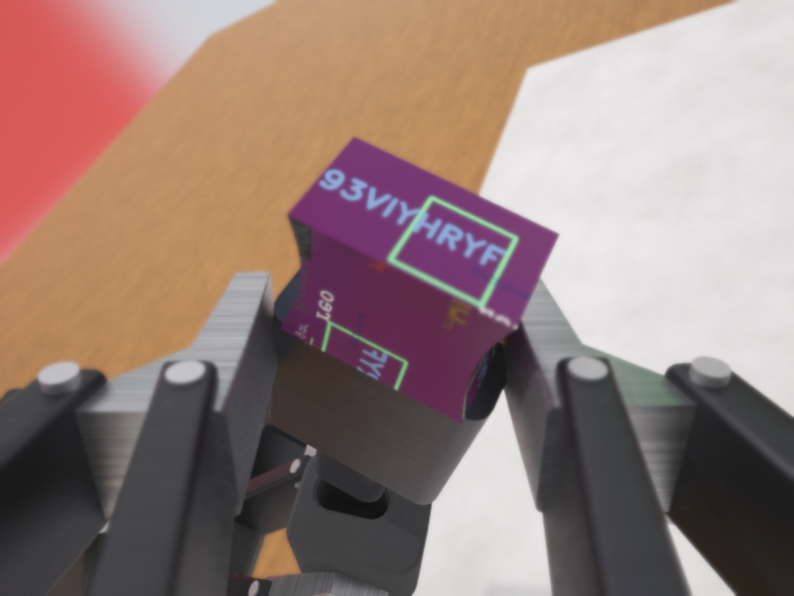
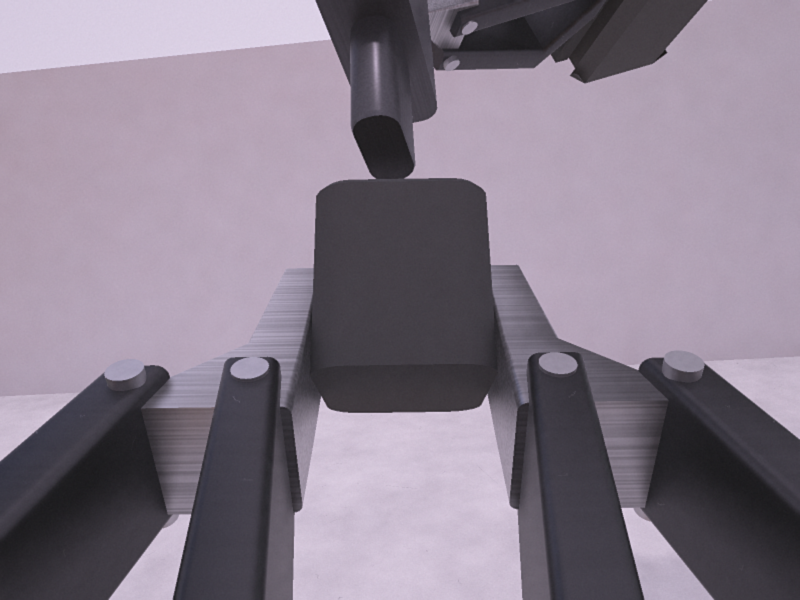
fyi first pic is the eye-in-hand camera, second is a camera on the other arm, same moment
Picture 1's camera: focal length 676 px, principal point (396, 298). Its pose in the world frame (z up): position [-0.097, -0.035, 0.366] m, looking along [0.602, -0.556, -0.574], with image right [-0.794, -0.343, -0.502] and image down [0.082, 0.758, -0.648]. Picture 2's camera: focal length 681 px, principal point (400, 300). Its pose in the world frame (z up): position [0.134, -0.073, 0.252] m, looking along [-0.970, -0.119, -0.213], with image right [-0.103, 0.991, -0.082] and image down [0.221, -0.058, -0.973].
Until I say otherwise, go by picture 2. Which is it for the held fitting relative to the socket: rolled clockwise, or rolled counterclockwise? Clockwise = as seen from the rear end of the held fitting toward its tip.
clockwise

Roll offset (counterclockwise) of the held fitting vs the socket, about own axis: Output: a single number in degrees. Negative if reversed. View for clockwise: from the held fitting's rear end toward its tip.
-13.0

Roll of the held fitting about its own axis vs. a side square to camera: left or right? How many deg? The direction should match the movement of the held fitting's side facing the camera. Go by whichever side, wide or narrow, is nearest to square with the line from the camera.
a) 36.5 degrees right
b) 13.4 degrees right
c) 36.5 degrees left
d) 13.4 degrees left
d

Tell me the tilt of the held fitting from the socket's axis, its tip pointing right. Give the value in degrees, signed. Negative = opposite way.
+1.4

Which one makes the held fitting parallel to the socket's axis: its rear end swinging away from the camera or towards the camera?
towards

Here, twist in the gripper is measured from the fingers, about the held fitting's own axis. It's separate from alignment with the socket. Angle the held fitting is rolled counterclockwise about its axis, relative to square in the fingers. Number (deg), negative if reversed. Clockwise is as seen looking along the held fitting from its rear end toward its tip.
-27.0
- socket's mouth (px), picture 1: (352, 494)
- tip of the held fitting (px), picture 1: (349, 475)
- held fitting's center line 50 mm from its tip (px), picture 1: (381, 372)
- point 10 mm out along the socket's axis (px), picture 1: (350, 480)
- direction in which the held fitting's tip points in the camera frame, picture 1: [-0.17, 0.57, 0.80]
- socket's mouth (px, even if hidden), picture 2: (384, 218)
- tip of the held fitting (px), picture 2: (384, 150)
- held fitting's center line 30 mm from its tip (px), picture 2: (379, 34)
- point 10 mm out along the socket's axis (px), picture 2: (384, 166)
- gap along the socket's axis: 13 mm
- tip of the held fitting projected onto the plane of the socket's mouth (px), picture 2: (384, 218)
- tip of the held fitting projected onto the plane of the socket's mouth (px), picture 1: (352, 495)
